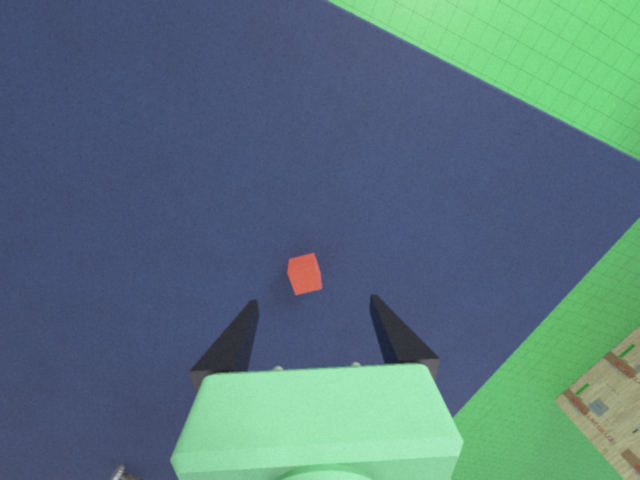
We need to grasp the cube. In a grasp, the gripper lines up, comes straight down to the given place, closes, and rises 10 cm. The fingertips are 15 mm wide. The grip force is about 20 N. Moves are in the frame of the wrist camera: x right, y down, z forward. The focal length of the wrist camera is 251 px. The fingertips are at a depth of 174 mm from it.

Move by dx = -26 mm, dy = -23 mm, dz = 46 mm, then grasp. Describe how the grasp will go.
It's held firmly, and lifts cleanly.

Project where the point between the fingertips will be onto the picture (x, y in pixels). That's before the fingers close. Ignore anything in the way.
(286, 265)

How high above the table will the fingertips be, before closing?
10 mm

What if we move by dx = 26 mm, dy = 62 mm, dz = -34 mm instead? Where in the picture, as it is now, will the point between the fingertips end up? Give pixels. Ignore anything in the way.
(360, 433)

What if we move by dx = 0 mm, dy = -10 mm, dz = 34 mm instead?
(315, 282)
